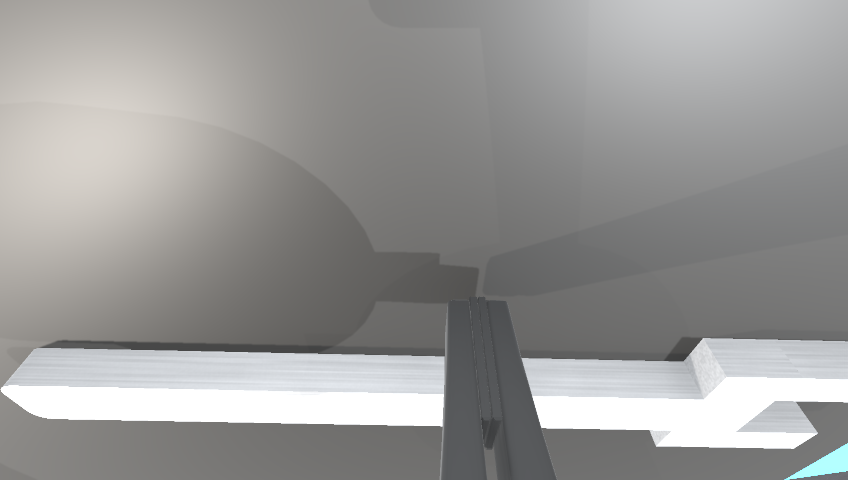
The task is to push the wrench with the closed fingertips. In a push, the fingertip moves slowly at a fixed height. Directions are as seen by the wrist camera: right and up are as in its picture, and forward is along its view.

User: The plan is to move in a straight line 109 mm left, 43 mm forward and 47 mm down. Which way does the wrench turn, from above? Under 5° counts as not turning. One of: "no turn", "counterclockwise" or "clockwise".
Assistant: counterclockwise

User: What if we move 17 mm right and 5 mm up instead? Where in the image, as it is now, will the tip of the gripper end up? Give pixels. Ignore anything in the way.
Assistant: [539, 294]
